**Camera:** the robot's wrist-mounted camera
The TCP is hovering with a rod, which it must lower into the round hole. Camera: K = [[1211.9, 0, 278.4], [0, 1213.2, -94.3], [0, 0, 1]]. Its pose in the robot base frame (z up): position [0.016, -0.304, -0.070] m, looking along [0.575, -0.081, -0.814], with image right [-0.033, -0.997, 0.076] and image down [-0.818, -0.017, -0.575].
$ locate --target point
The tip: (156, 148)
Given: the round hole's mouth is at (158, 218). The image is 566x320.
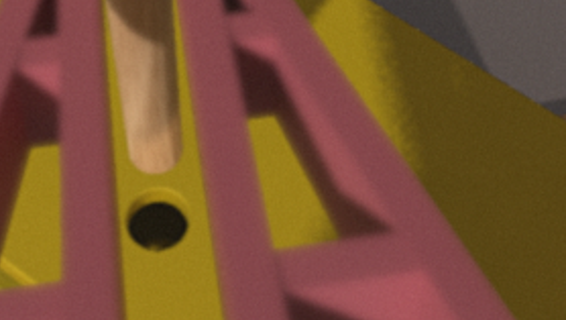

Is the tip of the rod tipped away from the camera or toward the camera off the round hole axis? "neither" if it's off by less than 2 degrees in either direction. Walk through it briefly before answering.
Tip at (156, 148)
30 mm back along its center line: (142, 22)
If it were straight, that would be at (154, 26)
The difference has a component of 4.4 px away from the camera
At about 8.58 px/mm, that's 4.4 / 8.58 = 0.5 mm
Its back end leans asin(0.5 / 30) = 1° that way, so its tip points toward the camera
So: neither
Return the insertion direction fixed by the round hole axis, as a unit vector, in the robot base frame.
[0.00, 0.00, -1.00]
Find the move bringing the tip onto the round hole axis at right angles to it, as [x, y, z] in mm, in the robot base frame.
[-3.8, -0.3, 0.0]
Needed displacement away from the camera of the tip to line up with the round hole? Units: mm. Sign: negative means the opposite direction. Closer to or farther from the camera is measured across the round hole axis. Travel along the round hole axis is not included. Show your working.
Tip at (156, 148), round hole at (158, 218)
Gap along the axis ≈ 13.4 mm
Pushed straight in, it lands at (156, 190)
Its miss has a component of 27.9 px away from the camera
Scale that way ≈ 7.37 px/mm
Offset = 27.9 / 7.37 = 3.8 mm
So: -3.8
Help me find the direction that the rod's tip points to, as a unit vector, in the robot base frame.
[-0.02, -0.04, -1.00]
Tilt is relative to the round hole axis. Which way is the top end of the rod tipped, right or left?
It's tipped left.
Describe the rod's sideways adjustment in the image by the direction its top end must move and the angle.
Right, 2°
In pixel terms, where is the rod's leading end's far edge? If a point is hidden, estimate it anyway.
(155, 124)
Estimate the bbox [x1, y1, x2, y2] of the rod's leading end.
[129, 124, 182, 173]
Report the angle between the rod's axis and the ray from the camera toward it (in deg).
25
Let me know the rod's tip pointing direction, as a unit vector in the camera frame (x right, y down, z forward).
[-0.03, 0.59, 0.81]
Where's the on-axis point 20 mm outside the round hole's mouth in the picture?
(157, 155)
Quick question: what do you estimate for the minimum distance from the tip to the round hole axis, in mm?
3.8
